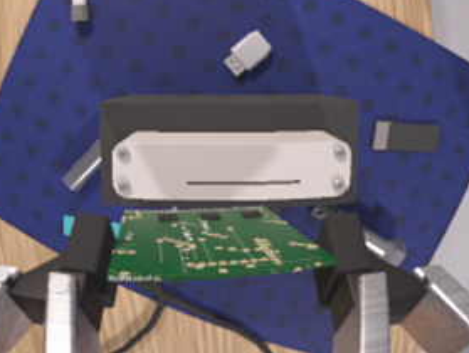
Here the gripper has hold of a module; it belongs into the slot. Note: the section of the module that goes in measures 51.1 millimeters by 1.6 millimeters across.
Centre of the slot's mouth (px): (244, 183)
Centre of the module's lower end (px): (195, 211)
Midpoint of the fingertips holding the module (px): (216, 241)
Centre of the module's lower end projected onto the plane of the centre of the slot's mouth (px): (199, 185)

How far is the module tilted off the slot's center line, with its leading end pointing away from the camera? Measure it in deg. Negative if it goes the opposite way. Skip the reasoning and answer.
+6

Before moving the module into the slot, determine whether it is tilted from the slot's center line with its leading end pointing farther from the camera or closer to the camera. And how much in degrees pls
Farther, 6°

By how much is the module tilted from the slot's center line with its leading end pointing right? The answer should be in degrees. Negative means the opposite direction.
-9

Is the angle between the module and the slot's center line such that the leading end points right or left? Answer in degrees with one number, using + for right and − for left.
-9

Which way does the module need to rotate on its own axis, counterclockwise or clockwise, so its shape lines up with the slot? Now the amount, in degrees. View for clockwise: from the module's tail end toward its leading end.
0°

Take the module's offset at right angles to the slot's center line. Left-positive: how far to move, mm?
-20.2 mm

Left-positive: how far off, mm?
20.2 mm
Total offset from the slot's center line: 20.2 mm
